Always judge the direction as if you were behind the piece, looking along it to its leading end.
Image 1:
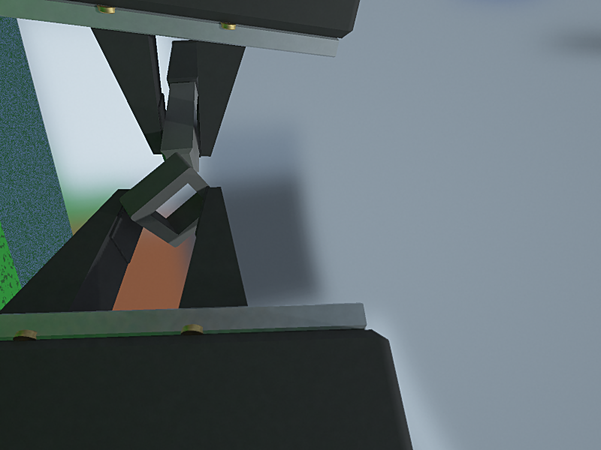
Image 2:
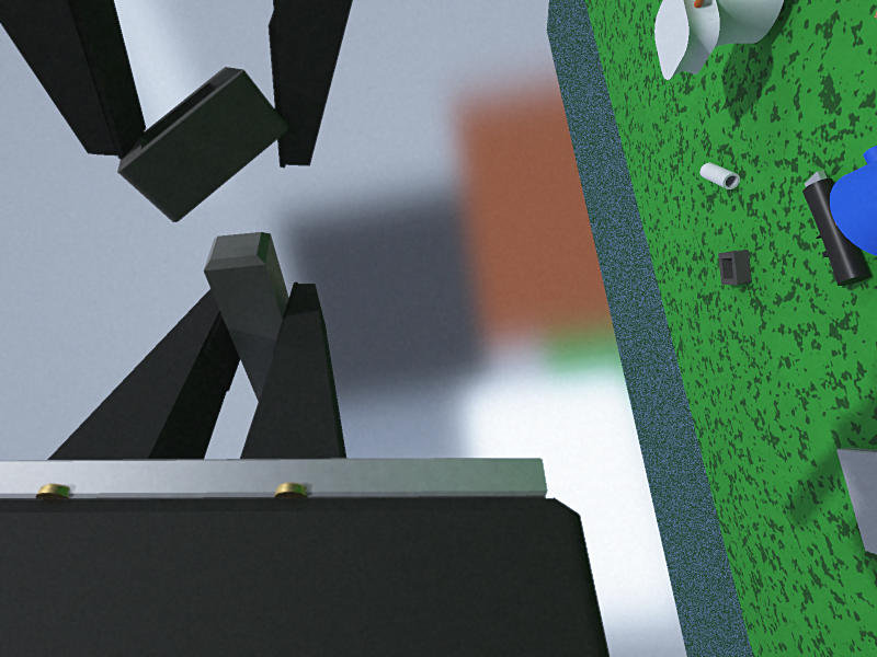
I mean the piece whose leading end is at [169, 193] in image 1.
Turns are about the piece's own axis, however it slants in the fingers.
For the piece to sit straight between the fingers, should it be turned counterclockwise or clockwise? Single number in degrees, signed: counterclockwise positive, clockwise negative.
-19.8
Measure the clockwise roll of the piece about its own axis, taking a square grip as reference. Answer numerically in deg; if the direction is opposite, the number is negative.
-19.8
